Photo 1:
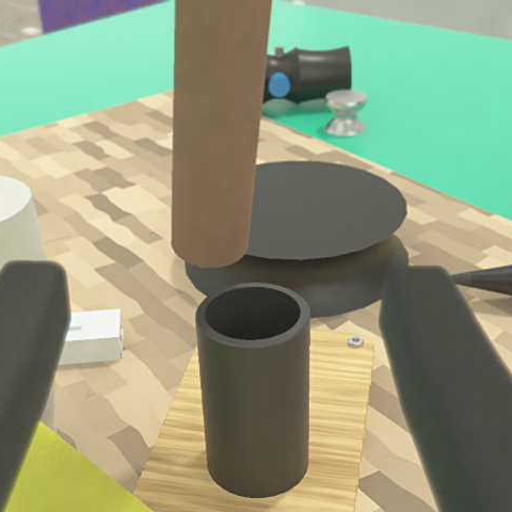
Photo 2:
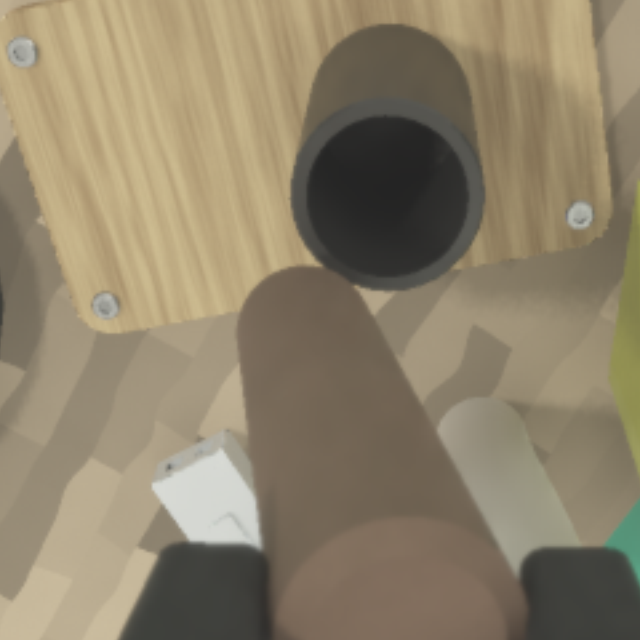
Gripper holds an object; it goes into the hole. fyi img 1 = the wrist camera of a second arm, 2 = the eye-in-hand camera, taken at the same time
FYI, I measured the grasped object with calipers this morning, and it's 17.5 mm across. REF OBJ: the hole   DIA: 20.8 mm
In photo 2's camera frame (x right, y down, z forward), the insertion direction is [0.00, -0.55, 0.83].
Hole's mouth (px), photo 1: (252, 312)
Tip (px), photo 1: (209, 248)
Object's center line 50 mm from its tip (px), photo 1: (221, 43)
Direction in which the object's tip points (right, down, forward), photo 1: [-0.06, 0.72, 0.70]
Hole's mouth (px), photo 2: (387, 198)
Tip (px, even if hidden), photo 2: (304, 331)
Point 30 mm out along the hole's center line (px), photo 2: (384, 283)
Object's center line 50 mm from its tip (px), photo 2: (339, 442)
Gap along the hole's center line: 0.007 m
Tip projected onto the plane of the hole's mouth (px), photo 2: (307, 310)
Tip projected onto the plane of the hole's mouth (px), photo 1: (210, 275)
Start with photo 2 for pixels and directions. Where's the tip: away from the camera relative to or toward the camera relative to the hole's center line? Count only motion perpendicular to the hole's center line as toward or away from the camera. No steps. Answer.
Away
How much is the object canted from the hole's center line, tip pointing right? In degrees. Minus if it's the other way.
-6
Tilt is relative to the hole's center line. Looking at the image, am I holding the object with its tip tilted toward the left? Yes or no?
Yes
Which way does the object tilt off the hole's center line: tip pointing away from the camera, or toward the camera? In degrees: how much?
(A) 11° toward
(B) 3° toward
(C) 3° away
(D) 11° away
D
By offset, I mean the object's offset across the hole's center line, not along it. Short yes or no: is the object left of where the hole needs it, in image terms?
Yes
